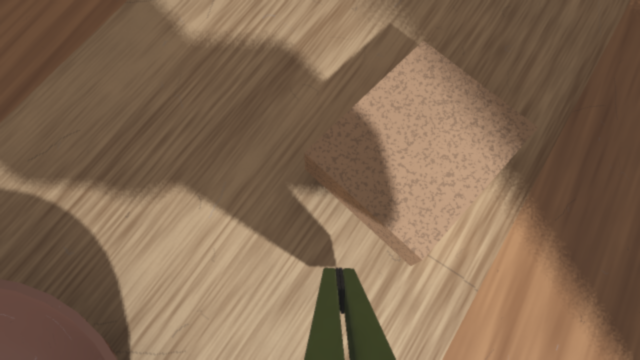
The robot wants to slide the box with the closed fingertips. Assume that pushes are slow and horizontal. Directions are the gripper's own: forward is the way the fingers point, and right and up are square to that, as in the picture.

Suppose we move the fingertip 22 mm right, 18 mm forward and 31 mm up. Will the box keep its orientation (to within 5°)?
Yes
